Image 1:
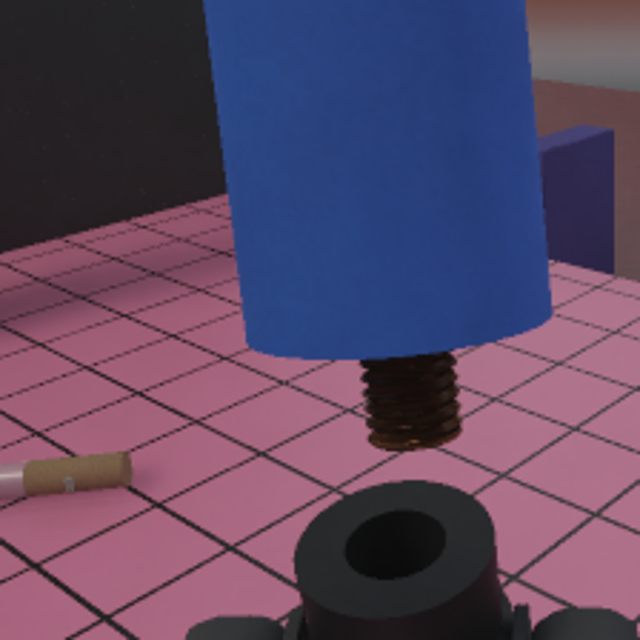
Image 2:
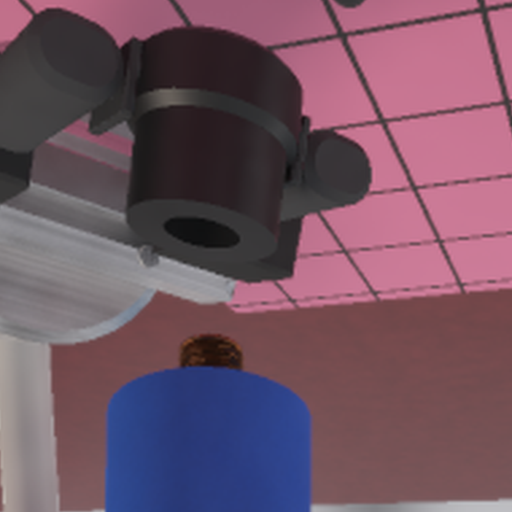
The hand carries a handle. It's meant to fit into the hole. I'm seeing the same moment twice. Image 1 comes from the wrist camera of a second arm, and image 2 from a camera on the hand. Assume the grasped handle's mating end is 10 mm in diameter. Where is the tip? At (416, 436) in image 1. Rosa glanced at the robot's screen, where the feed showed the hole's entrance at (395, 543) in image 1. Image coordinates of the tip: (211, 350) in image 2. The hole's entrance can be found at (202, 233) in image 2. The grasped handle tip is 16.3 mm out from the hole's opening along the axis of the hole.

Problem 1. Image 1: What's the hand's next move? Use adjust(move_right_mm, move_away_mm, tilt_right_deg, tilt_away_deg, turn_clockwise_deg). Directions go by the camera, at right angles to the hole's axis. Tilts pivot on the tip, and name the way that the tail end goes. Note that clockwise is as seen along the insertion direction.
adjust(-3.7, 2.7, -2, -19, 0)
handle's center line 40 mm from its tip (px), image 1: (373, 33)
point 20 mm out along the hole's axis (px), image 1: (372, 398)
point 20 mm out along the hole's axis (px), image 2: (187, 366)
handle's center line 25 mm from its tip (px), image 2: (210, 500)
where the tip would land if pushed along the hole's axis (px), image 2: (223, 245)
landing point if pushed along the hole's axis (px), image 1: (431, 553)

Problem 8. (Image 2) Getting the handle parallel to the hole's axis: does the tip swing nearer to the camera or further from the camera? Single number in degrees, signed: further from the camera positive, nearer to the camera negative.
-18

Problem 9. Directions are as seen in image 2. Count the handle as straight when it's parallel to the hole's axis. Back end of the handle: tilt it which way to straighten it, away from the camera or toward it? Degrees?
Away from the camera, 18°
